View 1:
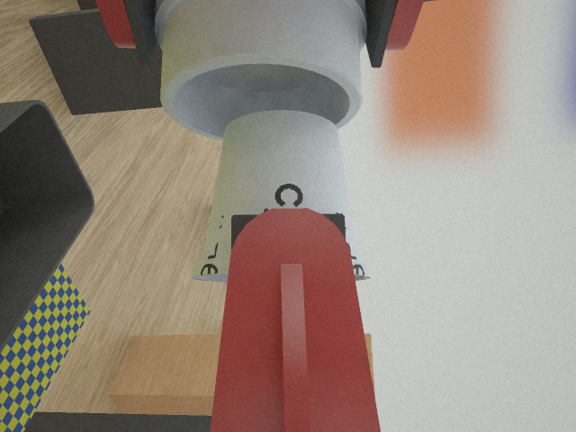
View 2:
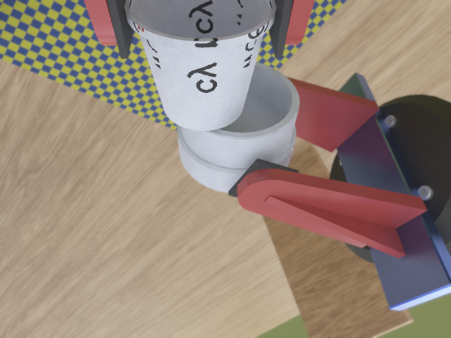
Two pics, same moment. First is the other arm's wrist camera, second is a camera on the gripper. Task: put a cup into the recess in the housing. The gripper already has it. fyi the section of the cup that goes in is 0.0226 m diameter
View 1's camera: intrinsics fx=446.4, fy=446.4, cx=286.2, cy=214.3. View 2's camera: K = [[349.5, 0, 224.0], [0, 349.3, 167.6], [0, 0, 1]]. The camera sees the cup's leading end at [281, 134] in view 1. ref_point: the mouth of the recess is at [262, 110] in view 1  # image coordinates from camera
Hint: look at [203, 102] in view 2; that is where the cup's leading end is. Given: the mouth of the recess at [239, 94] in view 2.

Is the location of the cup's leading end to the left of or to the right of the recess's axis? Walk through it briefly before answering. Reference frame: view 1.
Leading end at [281, 134], recess at [262, 110]
Gap along the axis ≈ 0.3 mm
Pushed straight in, it lands at [281, 132]
Its miss has a component of 18.4 px to the right
Scale that way ≈ 5.29 px/mm
Offset = 18.4 / 5.29 = 3.5 mm
=> right
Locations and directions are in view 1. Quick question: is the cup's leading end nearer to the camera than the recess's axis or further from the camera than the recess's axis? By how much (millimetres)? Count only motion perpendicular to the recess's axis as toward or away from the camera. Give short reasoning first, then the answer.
View 1: leading end at [281, 134], recess at [262, 110]
View 2: leading end at [203, 102], recess at [239, 94]
Let g be the gap along the axis, d the offset away from view 1's camera, and s the offset to the right in view 1
s ≈ 3.5 mm
In view 1 it looks 4.7 mm out along the axis: 0.91 g + 0.42 d - 0.01 s = 4.7
In view 2 it looks -9.8 mm across the axis (right is positive): -0.99 d + 0.15 s = -9.8
Solving: g = 0.4 mm, d = 10.4 mm
=> 10.4 mm further
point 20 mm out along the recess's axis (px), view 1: [263, 220]
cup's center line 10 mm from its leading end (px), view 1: [281, 182]
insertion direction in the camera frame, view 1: [-0.02, -0.98, 0.21]
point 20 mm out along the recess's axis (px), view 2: [244, 30]
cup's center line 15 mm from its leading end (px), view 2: [202, 55]
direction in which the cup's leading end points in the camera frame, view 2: [-0.03, 0.63, 0.77]
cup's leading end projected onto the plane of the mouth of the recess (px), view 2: [203, 103]
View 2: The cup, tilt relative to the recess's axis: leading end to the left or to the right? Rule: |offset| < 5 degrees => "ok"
ok
